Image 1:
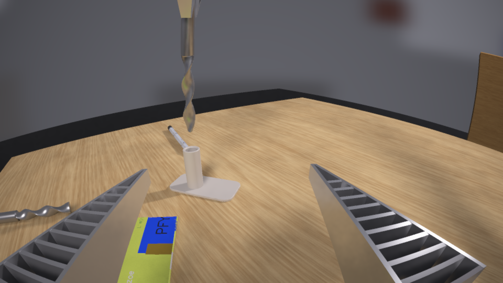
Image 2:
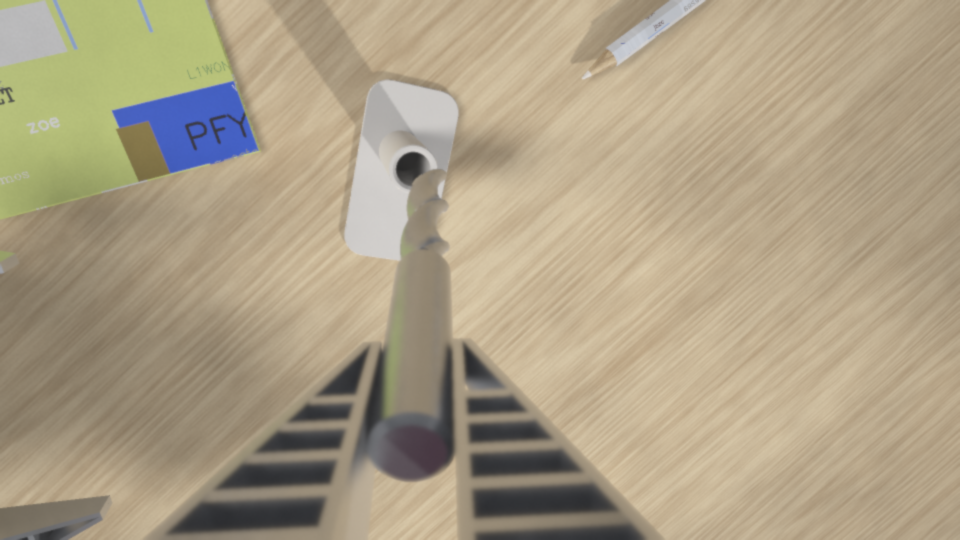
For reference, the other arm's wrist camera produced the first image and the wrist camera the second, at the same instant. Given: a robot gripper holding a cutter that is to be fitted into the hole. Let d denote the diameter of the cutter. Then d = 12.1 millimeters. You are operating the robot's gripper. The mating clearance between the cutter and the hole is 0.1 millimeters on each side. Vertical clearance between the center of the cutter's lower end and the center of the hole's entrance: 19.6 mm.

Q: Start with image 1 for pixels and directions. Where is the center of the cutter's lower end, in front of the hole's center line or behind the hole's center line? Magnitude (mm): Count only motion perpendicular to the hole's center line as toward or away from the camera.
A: behind, 2 mm
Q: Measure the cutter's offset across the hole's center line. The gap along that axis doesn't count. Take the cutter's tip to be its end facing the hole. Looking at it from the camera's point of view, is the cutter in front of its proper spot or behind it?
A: behind
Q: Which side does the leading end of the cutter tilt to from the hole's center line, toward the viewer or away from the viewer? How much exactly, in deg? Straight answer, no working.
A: away, 11°
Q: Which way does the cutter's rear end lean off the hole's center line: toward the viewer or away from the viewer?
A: toward
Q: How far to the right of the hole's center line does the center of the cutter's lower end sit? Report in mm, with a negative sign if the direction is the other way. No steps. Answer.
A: 1
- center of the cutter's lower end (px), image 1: (190, 129)
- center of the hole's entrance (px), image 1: (191, 148)
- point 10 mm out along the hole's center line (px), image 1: (190, 139)
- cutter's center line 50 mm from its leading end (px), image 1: (187, 79)
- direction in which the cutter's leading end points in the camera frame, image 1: [-0.08, 0.85, 0.51]
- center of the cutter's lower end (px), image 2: (429, 179)
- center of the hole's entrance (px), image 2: (413, 169)
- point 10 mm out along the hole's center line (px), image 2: (417, 174)
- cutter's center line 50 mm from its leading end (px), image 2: (425, 236)
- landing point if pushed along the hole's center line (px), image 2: (420, 169)
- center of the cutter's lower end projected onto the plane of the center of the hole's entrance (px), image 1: (191, 147)
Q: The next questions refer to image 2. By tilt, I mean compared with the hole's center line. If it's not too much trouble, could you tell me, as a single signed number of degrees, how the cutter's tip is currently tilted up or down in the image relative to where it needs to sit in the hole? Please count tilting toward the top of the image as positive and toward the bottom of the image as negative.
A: +5°
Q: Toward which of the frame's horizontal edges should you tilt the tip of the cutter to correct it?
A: Toward the bottom edge
